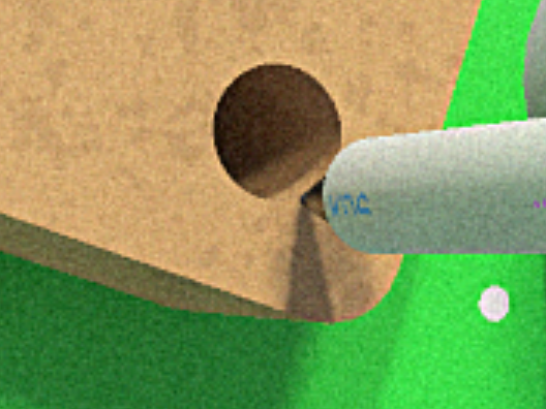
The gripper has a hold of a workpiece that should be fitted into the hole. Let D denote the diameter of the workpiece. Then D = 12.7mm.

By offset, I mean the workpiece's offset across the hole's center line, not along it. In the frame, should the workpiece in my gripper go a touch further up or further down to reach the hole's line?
up

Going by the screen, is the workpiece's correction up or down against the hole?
The correction is up on the screen.

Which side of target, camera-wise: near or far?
Far.

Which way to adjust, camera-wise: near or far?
Near.
